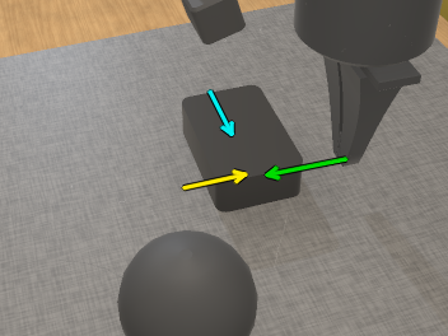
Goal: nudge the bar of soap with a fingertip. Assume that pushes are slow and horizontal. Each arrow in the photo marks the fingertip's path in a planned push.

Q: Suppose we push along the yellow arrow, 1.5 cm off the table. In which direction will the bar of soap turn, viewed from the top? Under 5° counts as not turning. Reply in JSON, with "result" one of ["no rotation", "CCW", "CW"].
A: {"result": "CCW"}

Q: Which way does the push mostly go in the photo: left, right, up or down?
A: right

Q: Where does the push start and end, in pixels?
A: From [184, 187] to [245, 174]
